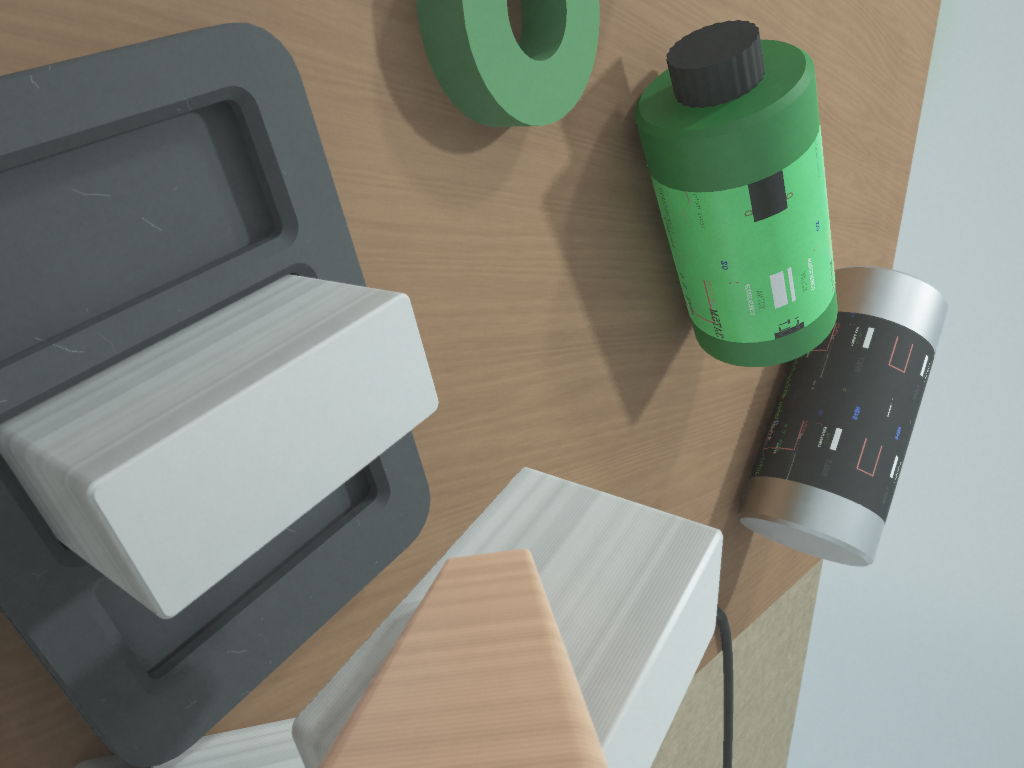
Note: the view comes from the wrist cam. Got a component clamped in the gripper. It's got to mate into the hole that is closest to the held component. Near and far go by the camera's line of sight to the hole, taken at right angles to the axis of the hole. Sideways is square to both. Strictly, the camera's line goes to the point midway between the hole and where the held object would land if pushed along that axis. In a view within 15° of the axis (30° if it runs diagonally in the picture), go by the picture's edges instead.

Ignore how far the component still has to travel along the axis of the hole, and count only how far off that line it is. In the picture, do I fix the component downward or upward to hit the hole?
Fix it downward in the picture.
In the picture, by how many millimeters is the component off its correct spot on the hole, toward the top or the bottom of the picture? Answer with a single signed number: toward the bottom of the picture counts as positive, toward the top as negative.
-1.0 mm
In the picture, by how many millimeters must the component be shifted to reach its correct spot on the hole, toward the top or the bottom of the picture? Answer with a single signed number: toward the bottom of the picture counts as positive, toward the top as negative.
+1.0 mm
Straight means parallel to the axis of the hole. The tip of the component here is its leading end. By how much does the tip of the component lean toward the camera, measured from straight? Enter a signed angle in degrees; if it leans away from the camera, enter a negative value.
7.7°
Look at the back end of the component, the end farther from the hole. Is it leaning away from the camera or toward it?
Away
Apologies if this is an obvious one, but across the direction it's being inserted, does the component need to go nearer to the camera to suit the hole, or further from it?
further
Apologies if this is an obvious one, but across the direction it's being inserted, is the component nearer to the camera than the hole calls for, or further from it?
nearer
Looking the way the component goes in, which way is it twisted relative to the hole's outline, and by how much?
Clockwise, 1.8°
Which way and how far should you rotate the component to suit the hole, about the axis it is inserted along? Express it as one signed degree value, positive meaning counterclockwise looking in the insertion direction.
+1.8°
